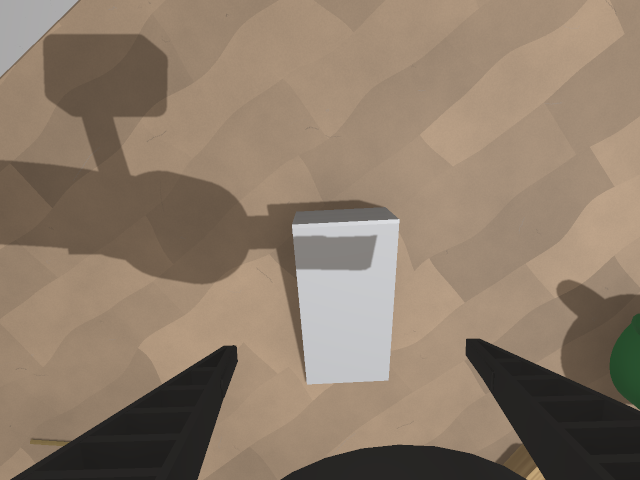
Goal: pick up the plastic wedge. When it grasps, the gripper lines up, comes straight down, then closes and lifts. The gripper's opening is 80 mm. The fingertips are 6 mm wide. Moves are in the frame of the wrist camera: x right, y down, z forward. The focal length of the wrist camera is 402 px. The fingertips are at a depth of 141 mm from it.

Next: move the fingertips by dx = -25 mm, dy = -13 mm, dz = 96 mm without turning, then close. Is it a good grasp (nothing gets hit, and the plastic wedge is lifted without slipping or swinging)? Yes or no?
No
